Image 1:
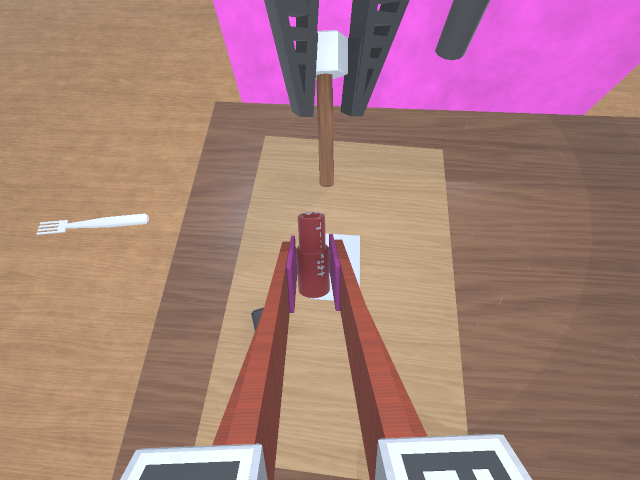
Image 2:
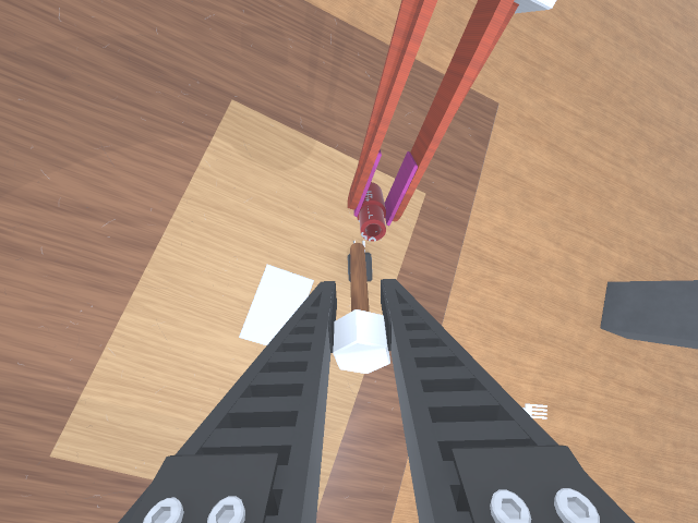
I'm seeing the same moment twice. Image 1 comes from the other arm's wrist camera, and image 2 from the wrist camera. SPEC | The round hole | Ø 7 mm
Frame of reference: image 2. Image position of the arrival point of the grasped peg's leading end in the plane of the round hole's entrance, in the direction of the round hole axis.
[356, 231]
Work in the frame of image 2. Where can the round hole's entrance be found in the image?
[373, 231]
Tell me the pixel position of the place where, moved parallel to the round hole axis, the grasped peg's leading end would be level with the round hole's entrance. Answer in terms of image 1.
[327, 213]
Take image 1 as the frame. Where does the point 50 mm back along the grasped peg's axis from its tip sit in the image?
[323, 43]
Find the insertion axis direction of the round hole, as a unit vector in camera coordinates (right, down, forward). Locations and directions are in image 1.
[0.04, 0.93, 0.35]
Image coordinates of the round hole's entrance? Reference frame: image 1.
[311, 215]
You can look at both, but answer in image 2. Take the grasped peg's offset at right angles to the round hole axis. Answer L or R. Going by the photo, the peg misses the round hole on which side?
L
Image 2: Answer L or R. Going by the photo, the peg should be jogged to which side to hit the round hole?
R
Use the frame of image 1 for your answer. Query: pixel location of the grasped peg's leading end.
[326, 186]
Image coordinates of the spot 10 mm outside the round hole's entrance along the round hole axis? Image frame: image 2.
[374, 244]
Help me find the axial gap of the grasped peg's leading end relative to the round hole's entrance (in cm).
1.16 cm
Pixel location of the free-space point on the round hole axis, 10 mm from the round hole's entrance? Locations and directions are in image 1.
[310, 191]
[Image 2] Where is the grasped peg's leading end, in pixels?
[357, 247]
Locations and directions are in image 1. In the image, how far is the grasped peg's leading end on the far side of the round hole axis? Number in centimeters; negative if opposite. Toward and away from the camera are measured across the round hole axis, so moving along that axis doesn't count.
0.28
